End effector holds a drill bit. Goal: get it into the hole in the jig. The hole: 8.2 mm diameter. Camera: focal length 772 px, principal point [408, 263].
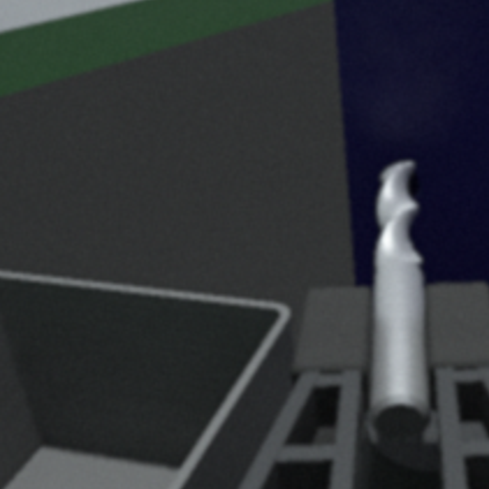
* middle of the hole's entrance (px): [402, 186]
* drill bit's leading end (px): [398, 172]
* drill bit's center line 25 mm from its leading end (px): [398, 228]
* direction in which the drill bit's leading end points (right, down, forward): [-0.02, -0.52, 0.86]
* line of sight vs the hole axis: 25.4°
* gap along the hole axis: 0.011 m
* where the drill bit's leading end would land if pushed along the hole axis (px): [397, 152]
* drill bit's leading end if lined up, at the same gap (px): [402, 207]
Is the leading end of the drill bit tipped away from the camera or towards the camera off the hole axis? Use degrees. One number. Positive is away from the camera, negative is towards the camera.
0.0
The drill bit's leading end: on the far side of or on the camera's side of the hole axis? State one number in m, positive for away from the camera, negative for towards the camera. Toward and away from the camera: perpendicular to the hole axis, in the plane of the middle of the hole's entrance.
-0.008
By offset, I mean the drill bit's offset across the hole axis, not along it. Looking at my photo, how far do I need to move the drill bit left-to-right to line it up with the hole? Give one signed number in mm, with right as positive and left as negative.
+1 mm
